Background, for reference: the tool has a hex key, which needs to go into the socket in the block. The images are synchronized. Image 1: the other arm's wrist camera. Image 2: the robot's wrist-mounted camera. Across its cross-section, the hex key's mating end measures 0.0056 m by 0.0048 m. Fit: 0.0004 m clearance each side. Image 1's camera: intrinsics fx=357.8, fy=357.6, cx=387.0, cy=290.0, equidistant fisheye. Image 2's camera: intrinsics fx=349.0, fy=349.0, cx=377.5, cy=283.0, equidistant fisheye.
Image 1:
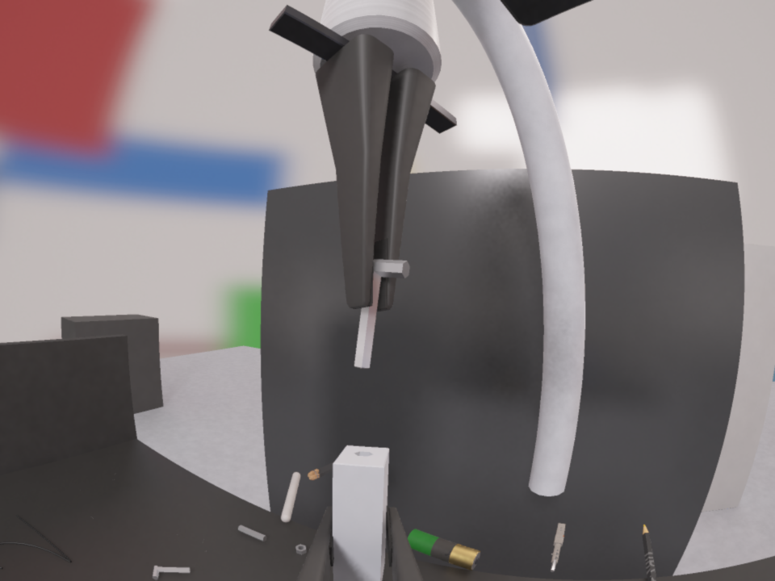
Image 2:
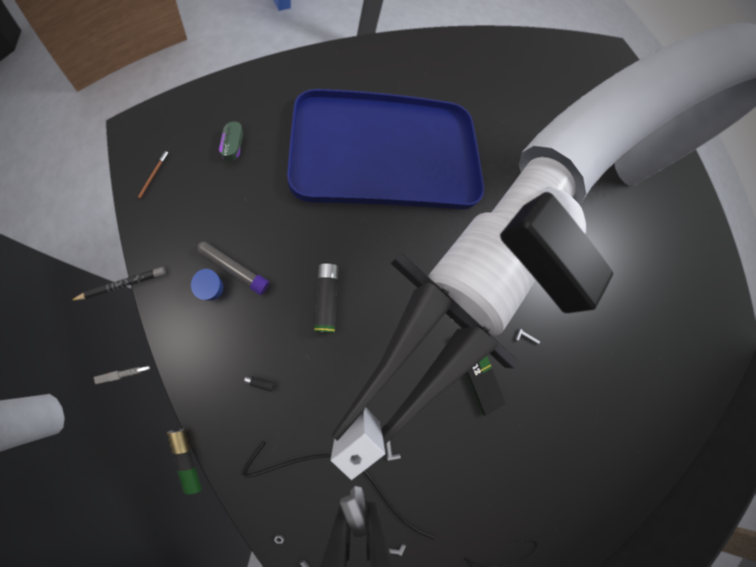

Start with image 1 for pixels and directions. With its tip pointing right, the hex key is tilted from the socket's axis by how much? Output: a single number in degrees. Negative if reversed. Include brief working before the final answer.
Tip at (362, 367)
30 mm back along its center line: (373, 275)
If it were straight, that would be at (365, 276)
The difference has a component of 7.7 px right
At about 3.05 px/mm, that's 7.7 / 3.05 = 2.5 mm
Its tail end leans asin(2.5 / 30) = 5° that way, so its tip points left
So: -5
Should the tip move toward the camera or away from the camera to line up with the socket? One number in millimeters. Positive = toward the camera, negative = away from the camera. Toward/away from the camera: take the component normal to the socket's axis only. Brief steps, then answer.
Image 1: tip at (362, 367), socket at (363, 453)
Image 2: tip at (356, 491), socket at (355, 459)
Let g be the gap along the axis, d the offset away from image 1's camera, and s the offset to the right in image 1
s ≈ -1.4 mm
In image 1 it looks 27.8 mm out along the axis: 0.96 g + 0.27 d = 27.8
In image 2 it looks 0.7 mm across the axis (right is positive): -0.63 d - 0.78 s = 0.7
Solving: g = 28.8 mm, d = 0.6 mm
So: 0.6
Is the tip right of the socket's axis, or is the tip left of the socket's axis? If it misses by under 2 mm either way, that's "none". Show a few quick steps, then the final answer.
Tip at (362, 367), socket at (363, 453)
Gap along the axis ≈ 28.8 mm
Pushed straight in, it lands at (359, 453)
Its miss has a component of 4.3 px left
Scale that way ≈ 3.08 px/mm
Offset = 4.3 / 3.08 = 1.4 mm
So: none
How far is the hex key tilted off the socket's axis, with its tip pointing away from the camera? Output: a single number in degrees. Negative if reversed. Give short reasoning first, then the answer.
If it were straight, the hex key would be seen about 88° from end-on
It's seen about 81° from end-on
Its tail end leans 88 - 81 = 7° toward the camera, so its tip points away from the camera
So: 7
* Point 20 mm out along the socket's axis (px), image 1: (365, 394)
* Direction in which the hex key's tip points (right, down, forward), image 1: [-0.12, 0.99, -0.06]
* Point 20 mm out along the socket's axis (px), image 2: (355, 479)
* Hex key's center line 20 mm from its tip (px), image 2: (357, 511)
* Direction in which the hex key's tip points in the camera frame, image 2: [-0.07, 0.20, 0.98]
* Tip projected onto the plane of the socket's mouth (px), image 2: (357, 462)
